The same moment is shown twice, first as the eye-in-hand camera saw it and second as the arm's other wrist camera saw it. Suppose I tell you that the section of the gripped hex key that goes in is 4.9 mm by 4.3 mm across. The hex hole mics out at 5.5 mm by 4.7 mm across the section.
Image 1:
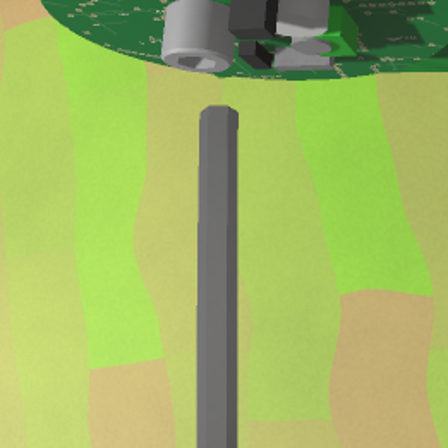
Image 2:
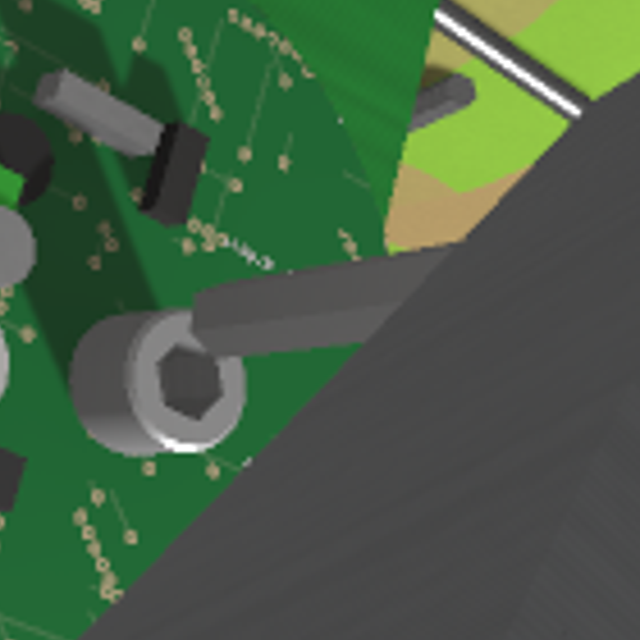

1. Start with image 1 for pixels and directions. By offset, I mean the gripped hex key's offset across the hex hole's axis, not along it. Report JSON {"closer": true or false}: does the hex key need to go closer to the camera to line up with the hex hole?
{"closer": true}

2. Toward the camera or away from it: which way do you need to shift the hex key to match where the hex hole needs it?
Toward

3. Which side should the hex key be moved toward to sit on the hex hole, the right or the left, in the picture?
left

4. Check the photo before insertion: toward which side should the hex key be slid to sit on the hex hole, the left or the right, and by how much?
The left, 3.5 mm

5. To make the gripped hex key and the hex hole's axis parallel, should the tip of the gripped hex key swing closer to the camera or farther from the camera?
closer

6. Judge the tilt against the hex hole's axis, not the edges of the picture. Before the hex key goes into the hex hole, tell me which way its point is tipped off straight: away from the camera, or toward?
Away

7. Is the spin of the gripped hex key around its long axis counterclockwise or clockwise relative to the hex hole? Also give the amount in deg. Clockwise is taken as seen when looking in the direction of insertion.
21.5 degrees clockwise

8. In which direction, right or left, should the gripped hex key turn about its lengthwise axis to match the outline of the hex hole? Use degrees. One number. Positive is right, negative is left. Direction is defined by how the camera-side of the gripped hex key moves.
-21.5

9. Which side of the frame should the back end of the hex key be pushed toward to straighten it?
Left
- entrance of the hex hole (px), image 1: [196, 62]
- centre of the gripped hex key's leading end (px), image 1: [218, 110]
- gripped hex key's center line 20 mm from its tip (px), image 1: [217, 265]
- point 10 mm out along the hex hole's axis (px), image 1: [188, 138]
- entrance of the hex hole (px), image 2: [190, 379]
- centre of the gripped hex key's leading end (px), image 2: [220, 320]
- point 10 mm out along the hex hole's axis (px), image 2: [286, 370]
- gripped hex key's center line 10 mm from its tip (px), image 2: [304, 308]
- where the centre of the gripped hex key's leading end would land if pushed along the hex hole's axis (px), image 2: [167, 326]
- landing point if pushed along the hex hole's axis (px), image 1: [223, 67]
